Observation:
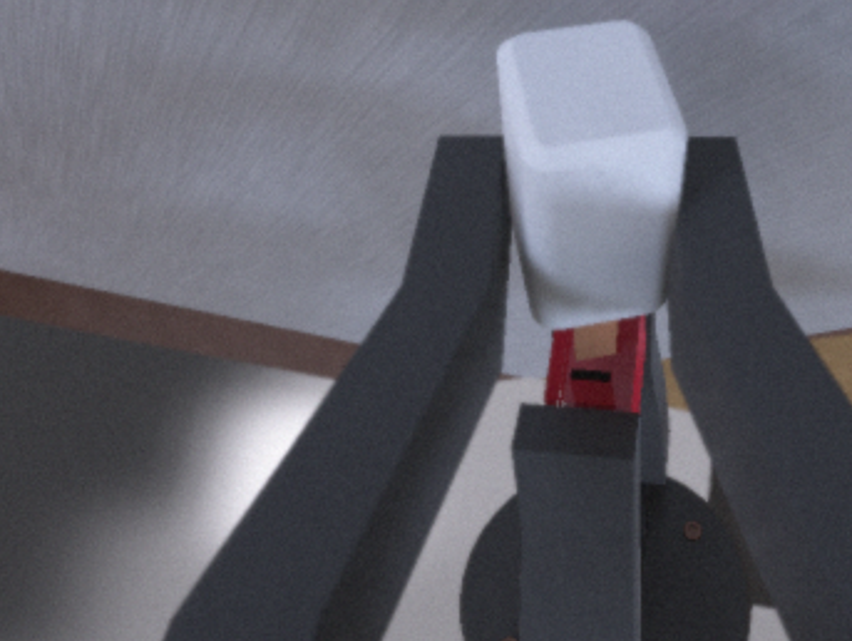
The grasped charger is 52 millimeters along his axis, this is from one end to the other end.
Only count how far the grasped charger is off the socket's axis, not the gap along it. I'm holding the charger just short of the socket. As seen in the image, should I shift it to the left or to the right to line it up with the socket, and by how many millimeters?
To the right, 1 mm
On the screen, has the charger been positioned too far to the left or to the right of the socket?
It has been positioned too far to the left.
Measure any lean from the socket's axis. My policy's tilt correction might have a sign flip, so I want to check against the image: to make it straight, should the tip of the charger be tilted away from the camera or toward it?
The tip should be tilted away from the camera.
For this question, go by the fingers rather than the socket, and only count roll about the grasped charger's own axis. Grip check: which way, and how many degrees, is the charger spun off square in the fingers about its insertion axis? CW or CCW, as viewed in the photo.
CCW 12°
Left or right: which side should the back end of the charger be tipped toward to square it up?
Left
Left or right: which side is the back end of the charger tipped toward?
Right
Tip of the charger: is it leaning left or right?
Left.
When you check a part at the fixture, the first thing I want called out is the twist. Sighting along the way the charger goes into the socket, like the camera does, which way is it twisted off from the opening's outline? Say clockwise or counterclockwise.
counterclockwise
